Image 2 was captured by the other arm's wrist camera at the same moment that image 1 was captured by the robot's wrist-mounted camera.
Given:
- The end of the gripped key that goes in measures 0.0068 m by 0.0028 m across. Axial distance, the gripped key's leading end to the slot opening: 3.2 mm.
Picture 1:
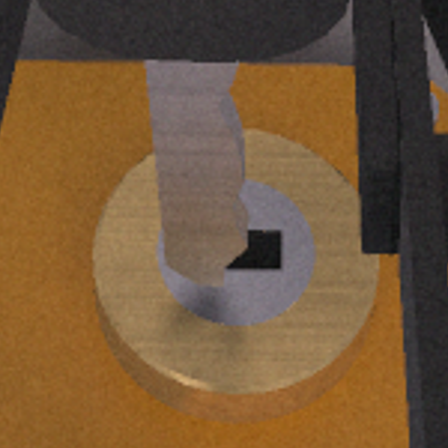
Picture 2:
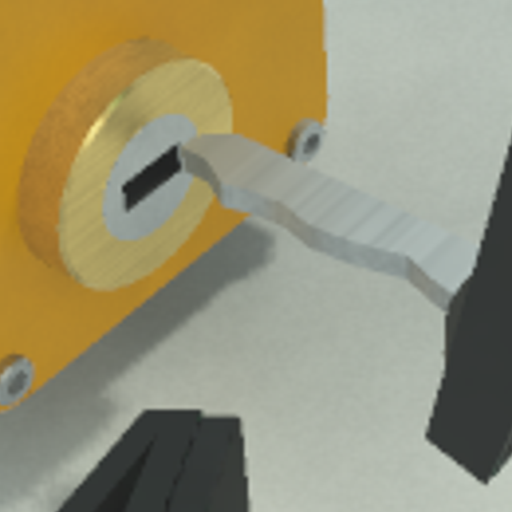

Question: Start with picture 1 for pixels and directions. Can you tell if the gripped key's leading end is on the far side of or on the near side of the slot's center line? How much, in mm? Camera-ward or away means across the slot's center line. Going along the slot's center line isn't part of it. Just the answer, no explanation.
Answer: near side, 3.4 mm
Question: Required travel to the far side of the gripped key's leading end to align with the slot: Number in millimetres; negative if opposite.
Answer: 3.4
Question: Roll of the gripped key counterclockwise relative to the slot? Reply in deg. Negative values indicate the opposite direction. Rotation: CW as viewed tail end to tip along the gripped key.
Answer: -2
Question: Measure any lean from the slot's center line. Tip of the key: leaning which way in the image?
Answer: Right
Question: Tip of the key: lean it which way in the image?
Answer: Left
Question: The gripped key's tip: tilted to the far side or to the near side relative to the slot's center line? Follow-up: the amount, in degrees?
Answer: 0 deg
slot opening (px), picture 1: [235, 250]
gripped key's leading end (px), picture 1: [211, 269]
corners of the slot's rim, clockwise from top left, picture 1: [189, 229], [281, 231], [282, 271], [189, 269]
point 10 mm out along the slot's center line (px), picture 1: [238, 184]
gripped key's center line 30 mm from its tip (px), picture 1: [197, 48]
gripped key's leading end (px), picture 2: [189, 152]
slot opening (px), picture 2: [151, 177]
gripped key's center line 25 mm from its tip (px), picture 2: [414, 259]
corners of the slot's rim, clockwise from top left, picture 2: [121, 185], [178, 141], [180, 169], [125, 213]
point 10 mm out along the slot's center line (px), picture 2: [234, 222]
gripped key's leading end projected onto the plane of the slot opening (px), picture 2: [163, 138]
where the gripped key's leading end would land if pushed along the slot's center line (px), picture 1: [211, 288]
